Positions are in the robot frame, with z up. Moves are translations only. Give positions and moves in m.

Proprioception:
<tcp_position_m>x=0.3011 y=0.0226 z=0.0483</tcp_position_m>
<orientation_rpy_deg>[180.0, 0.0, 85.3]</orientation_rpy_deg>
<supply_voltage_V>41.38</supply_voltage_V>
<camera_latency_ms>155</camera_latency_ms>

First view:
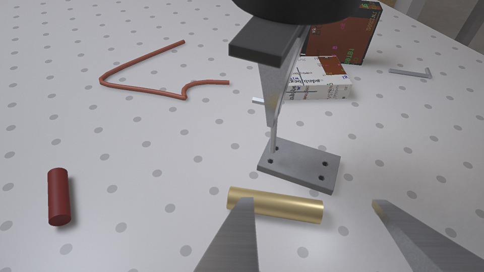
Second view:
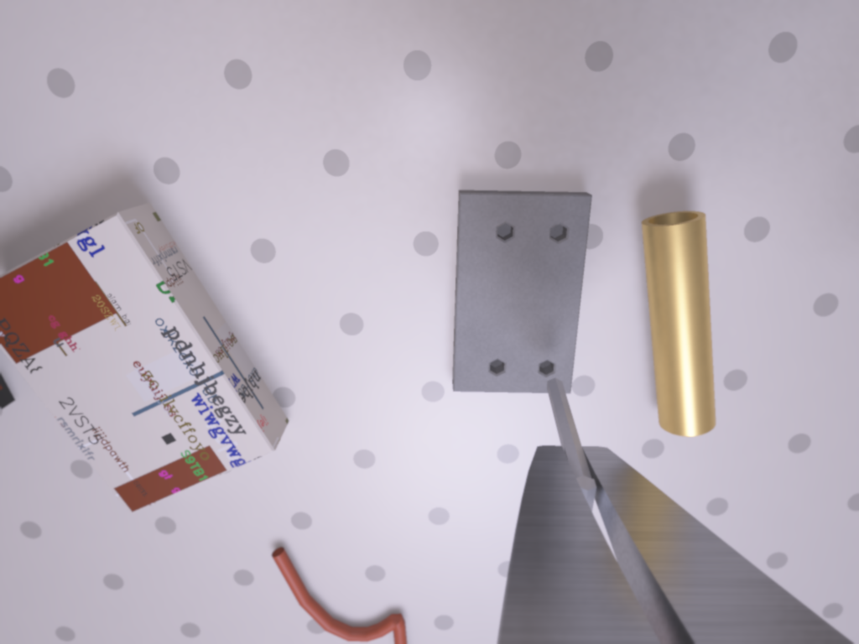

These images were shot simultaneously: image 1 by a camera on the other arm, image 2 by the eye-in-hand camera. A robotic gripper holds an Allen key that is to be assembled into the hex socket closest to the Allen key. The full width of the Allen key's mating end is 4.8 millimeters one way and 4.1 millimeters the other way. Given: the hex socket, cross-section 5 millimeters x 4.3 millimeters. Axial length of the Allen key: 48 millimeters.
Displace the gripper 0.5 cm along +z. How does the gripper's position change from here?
x=0.0000 y=0.0000 z=0.0050
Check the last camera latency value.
155 ms
